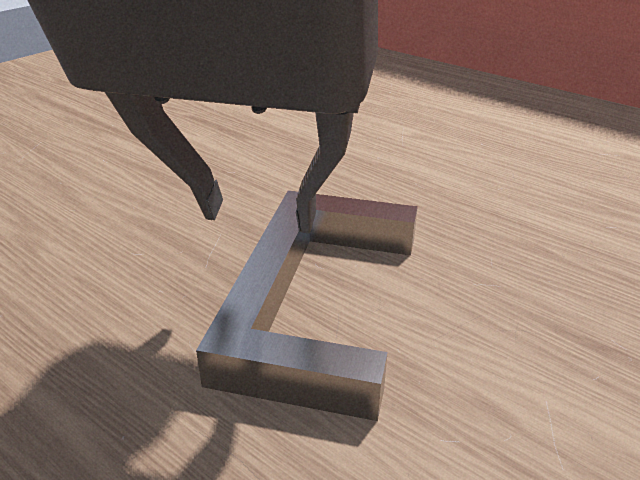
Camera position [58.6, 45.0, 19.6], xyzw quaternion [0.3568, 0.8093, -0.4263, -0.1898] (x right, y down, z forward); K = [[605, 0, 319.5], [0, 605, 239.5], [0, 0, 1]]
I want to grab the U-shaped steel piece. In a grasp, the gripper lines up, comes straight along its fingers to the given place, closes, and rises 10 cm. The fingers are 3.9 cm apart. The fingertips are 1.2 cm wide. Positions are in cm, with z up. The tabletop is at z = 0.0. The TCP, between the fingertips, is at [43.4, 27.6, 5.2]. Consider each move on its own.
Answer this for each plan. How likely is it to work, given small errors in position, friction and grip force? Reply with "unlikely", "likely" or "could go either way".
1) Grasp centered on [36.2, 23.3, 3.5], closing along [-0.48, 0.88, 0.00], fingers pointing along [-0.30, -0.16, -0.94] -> unlikely
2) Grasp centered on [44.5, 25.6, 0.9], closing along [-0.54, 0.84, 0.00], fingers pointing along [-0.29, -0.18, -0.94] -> unlikely
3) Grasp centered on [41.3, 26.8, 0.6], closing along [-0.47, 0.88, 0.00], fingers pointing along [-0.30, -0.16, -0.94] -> likely
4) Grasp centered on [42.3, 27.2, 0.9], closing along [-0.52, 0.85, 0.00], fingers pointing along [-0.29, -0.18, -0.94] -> likely
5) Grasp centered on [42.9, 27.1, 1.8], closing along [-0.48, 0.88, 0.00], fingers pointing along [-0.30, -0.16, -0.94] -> could go either way
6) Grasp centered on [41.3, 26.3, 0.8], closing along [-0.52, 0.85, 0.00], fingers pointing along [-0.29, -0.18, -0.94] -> likely
